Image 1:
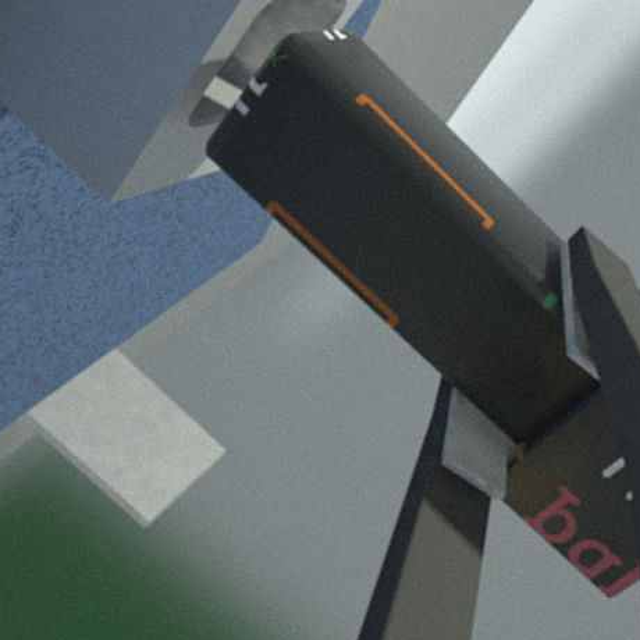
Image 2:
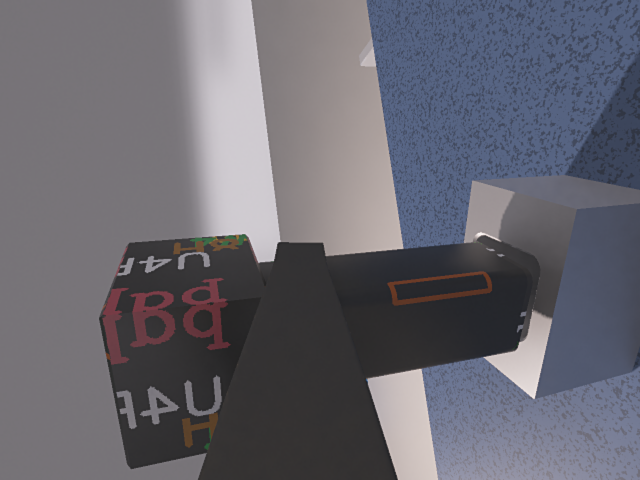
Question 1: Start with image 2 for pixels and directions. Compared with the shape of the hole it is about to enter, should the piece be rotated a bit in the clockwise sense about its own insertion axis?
No

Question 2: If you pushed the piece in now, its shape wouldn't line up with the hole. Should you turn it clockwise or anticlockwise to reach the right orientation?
Turn it anticlockwise.

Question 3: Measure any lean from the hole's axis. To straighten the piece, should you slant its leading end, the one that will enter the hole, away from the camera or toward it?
away

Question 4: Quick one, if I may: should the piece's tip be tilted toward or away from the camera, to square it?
Away

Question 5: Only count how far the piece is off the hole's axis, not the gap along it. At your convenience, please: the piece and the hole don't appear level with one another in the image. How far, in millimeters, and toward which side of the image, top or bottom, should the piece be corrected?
Toward the top, 3.3 mm

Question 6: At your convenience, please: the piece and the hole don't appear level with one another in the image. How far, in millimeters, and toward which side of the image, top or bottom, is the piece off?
Toward the bottom, 3.3 mm

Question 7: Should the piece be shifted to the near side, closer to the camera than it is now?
No

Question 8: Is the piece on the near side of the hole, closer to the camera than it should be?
Yes
